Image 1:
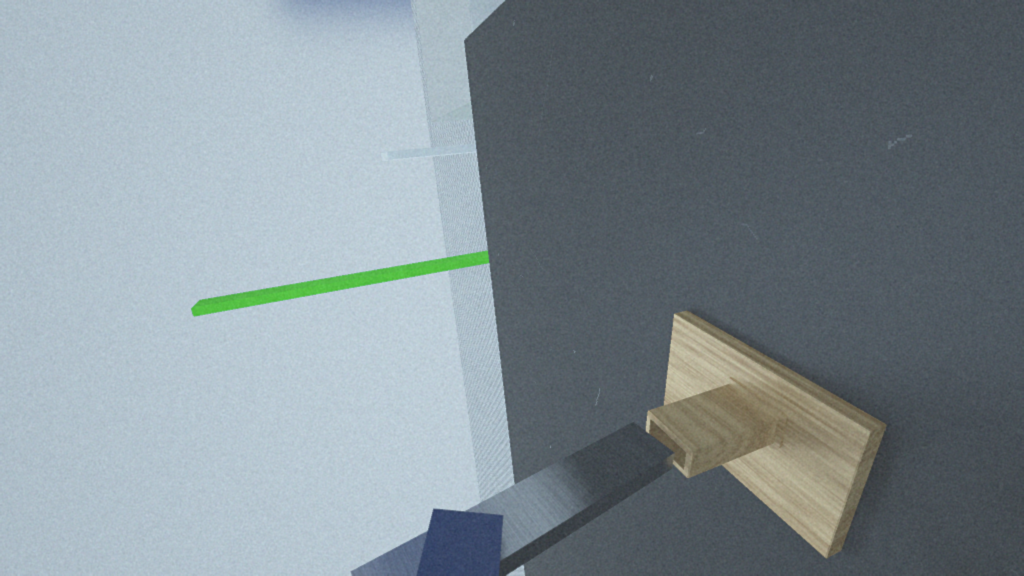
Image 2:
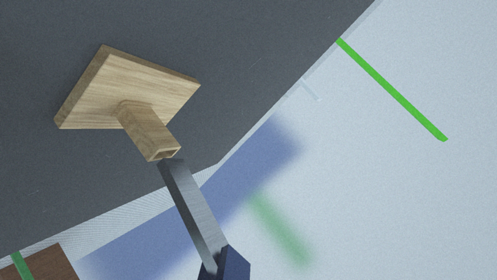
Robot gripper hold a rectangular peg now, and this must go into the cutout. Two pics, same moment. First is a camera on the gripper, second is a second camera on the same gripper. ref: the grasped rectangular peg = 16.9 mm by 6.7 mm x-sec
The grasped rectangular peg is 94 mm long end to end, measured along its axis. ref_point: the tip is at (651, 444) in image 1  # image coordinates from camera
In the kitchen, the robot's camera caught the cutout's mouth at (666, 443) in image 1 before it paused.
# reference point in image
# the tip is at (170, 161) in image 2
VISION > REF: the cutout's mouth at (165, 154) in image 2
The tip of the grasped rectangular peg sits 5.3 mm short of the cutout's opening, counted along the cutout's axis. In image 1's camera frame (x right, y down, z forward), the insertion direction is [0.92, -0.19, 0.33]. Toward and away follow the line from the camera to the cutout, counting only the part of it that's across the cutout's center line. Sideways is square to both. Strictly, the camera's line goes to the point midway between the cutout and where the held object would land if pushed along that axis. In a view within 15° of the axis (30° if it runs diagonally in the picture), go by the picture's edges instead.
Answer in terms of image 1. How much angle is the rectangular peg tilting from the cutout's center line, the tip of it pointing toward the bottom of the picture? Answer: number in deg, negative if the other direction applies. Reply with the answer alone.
-7
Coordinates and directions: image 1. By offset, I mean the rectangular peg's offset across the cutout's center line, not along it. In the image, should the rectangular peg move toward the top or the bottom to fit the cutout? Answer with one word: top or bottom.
bottom
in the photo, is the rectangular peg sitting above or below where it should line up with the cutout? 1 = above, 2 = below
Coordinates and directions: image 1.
1
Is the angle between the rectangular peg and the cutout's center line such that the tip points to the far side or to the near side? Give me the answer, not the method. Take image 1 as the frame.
far side
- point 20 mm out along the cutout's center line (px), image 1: (614, 462)
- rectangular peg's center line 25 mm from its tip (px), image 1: (594, 478)
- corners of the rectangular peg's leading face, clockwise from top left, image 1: (633, 421), (675, 452), (671, 469), (631, 437)
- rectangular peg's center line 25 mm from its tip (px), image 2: (188, 196)
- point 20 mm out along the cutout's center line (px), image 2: (184, 179)
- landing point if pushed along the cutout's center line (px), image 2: (165, 155)
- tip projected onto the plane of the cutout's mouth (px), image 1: (665, 439)
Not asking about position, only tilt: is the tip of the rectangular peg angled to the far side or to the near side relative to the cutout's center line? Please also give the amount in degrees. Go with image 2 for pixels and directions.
8° to the far side
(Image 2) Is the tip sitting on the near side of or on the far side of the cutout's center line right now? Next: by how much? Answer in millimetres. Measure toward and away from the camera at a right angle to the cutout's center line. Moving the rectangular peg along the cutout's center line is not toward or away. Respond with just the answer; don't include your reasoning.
1.1 mm to the far side
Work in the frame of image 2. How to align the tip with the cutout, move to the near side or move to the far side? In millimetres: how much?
1.1 mm to the near side
